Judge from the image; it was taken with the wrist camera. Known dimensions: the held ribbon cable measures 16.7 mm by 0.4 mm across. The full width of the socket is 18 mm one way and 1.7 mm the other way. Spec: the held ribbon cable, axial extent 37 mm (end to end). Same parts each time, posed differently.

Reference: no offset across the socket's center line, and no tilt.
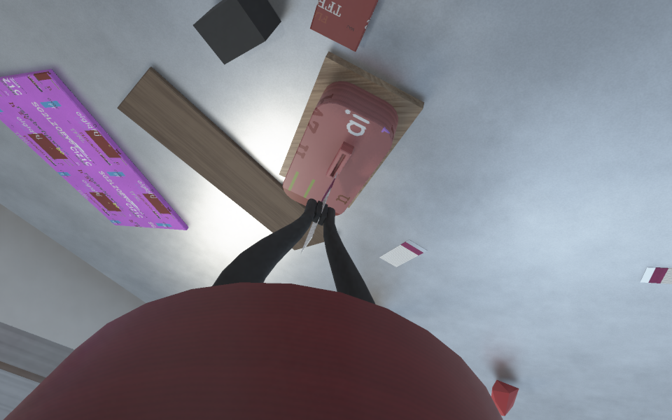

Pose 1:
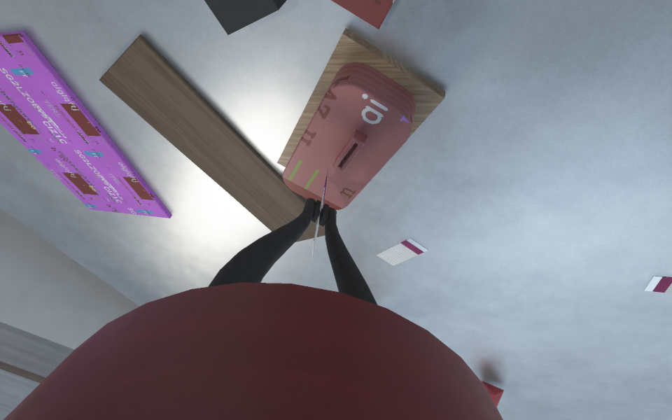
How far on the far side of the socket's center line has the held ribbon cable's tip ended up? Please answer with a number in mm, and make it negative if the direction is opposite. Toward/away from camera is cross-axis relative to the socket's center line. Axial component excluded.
14.2
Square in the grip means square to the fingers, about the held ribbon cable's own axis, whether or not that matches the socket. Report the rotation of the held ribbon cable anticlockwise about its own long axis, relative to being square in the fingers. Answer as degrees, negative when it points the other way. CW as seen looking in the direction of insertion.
14
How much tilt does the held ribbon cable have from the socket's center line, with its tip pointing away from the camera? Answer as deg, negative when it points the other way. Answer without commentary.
-4
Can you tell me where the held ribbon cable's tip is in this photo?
(326, 180)
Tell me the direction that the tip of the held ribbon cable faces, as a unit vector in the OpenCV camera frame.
[0.14, -0.83, 0.54]
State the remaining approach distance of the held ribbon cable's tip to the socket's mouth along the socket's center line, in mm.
5.6 mm

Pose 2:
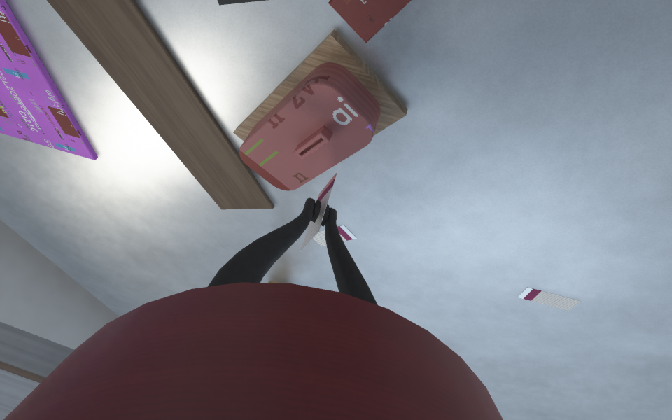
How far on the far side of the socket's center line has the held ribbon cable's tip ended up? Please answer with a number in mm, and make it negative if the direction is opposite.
5.3
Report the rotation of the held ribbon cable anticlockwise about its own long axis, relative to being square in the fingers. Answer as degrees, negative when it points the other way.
-7
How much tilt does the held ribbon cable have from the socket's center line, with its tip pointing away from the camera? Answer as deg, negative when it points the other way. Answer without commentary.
8
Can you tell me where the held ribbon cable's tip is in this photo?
(327, 183)
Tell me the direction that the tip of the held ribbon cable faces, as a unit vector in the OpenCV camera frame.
[0.18, -0.69, 0.70]
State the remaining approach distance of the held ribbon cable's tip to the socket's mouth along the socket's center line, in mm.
12.2 mm

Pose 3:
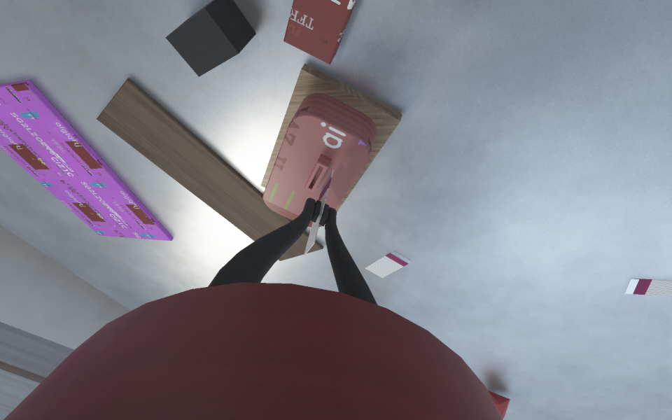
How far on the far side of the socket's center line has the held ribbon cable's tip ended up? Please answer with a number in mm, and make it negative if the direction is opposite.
-6.1
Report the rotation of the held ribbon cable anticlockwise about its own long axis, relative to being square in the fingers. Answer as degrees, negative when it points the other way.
0
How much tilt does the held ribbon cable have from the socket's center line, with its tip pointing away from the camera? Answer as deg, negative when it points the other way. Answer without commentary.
-7
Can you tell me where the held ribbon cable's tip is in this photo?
(327, 179)
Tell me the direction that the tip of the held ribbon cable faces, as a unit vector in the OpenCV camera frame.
[0.19, -0.84, 0.52]
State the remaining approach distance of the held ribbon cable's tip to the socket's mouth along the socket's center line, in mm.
3.0 mm

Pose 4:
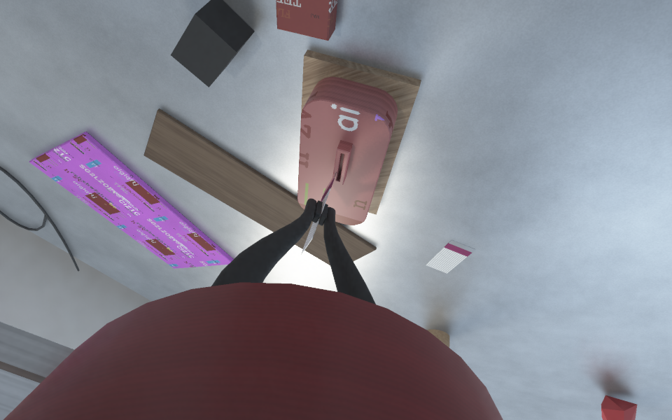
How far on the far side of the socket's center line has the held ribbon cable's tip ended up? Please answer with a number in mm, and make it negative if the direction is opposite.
9.8
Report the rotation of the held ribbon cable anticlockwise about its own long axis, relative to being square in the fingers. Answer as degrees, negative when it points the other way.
0
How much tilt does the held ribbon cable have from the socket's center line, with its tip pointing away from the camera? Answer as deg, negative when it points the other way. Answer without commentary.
-1
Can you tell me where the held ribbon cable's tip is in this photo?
(330, 181)
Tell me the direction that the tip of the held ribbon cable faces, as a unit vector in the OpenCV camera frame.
[0.25, -0.77, 0.59]
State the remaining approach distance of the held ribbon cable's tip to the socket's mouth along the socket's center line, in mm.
1.5 mm

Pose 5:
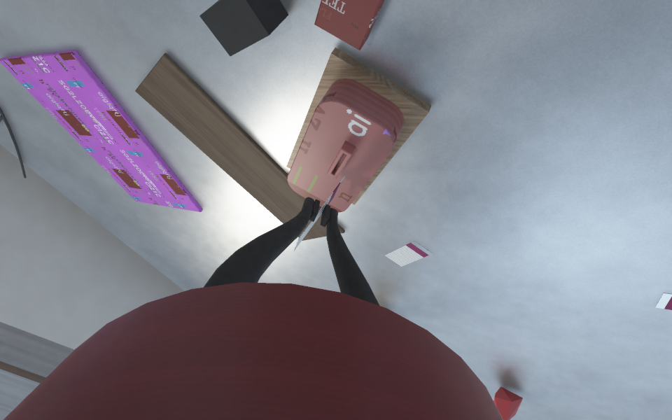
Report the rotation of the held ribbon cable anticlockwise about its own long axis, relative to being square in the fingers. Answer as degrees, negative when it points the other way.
5
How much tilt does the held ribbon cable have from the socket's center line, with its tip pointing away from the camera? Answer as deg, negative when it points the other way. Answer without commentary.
-7
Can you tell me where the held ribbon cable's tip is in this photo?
(340, 184)
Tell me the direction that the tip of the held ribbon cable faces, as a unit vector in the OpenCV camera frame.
[0.51, -0.73, 0.46]
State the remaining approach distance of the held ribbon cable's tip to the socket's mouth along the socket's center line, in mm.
10.9 mm

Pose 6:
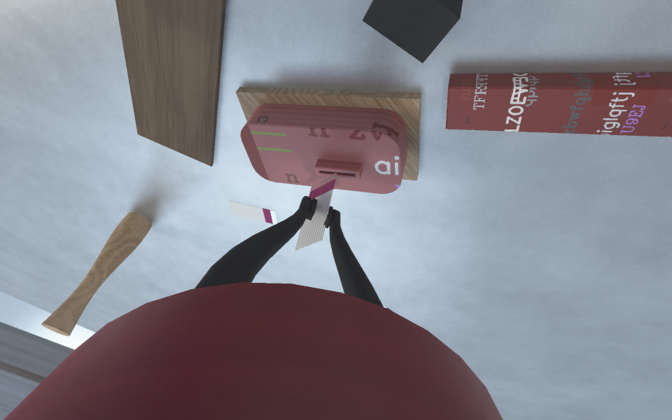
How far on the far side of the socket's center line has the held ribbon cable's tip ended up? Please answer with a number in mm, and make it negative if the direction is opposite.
2.1
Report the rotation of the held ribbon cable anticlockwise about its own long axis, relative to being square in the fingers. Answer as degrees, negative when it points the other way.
-26
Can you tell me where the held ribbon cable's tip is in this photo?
(323, 179)
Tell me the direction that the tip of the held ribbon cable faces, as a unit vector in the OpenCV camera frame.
[0.15, -0.78, 0.61]
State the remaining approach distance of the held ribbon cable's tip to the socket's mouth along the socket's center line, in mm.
4.8 mm

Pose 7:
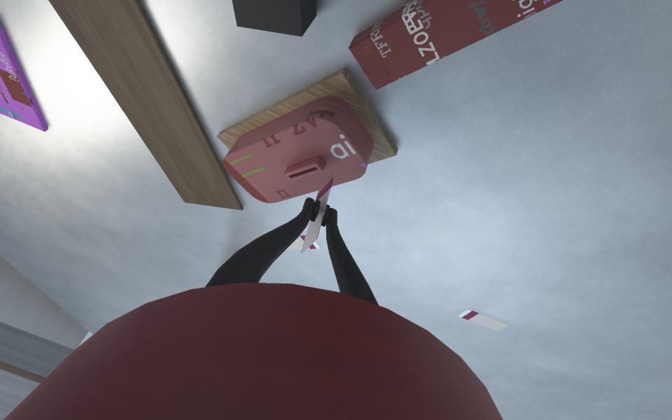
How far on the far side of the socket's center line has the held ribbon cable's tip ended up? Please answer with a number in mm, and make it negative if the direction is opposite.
-6.8
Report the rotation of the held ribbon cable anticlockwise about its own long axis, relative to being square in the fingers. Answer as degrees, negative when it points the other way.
-8
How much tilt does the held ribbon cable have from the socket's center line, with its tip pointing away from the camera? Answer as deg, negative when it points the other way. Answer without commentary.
-1
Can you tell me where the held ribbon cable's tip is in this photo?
(326, 180)
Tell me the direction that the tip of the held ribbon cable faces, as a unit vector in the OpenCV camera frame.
[0.18, -0.79, 0.59]
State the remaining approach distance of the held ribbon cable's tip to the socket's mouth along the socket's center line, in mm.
3.9 mm
